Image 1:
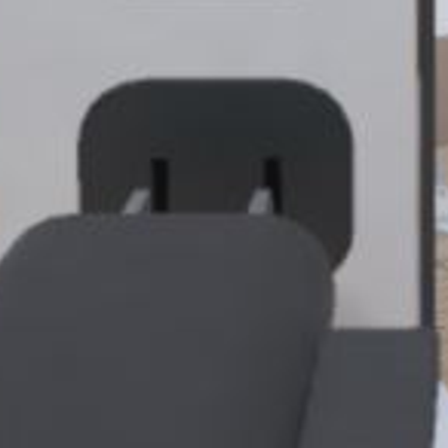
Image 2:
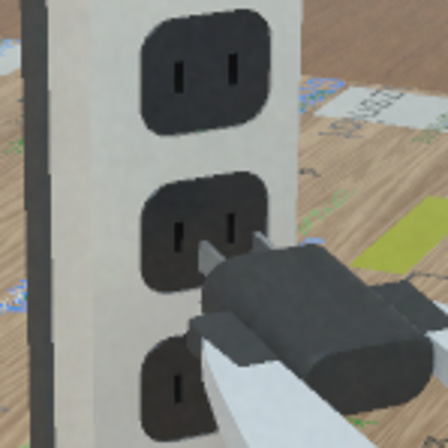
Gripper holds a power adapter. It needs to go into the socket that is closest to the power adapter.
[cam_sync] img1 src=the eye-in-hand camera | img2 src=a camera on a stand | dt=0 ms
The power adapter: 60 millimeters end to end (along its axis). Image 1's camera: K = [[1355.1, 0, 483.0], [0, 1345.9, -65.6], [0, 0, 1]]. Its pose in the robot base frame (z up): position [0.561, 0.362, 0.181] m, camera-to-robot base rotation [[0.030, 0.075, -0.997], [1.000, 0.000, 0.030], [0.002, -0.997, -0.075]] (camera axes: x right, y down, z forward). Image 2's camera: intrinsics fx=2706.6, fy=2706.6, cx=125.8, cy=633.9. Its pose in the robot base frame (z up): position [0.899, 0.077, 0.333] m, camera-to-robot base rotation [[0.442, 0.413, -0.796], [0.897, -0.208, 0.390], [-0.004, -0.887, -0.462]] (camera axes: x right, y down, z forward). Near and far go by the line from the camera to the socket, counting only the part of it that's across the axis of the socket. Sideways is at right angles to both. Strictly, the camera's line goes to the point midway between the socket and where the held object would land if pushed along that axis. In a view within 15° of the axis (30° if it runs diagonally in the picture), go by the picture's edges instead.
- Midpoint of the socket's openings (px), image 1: (216, 187)
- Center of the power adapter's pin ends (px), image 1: (204, 217)
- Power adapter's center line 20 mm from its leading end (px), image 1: (164, 304)
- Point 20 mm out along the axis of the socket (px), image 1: (183, 239)
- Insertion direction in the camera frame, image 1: [-0.03, -0.07, 1.00]
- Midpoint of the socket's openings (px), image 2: (204, 233)
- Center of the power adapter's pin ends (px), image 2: (227, 249)
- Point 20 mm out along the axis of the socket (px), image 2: (249, 261)
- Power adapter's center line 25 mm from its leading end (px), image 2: (283, 300)
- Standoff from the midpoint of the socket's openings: 10 mm
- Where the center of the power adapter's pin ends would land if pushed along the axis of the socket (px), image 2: (206, 235)
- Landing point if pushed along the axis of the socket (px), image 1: (219, 192)
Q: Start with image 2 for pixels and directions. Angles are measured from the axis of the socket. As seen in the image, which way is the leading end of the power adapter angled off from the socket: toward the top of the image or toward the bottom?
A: top
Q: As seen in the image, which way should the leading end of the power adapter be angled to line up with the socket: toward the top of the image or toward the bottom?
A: bottom
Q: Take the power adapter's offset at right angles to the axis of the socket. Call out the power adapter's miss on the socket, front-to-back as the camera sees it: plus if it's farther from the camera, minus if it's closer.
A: +1 mm
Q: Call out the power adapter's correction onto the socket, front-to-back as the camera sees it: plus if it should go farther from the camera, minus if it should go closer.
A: -1 mm
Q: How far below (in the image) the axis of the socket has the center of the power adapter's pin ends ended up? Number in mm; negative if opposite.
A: 0
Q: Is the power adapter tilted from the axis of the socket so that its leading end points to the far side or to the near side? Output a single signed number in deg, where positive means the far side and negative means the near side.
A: -4
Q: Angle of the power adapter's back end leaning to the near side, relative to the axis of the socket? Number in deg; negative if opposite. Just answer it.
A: -4
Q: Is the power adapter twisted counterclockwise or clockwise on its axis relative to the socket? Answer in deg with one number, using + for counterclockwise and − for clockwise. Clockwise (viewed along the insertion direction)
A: 0
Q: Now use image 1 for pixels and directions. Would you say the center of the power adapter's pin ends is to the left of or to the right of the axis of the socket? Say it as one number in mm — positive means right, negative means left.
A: 0
